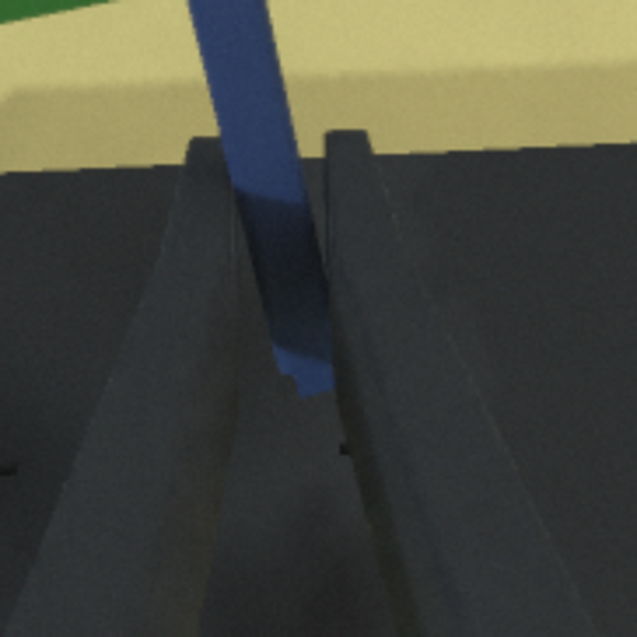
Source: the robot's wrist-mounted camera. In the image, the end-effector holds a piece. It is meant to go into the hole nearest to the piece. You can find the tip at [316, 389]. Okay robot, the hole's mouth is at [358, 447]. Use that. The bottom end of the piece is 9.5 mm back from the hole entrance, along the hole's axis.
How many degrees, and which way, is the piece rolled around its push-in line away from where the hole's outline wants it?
10° counterclockwise.
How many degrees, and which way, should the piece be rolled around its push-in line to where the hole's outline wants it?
10° clockwise.
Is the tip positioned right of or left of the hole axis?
left
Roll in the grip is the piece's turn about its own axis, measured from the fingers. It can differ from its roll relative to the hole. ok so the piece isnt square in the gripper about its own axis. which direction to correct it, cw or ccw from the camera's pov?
cw
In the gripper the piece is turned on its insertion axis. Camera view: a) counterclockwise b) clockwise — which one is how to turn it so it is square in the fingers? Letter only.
b
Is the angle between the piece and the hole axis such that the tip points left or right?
right
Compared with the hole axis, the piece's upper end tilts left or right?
left
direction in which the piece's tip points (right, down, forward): [0.12, 0.81, 0.58]
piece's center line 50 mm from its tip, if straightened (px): [309, 53]
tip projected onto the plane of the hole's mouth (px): [317, 442]
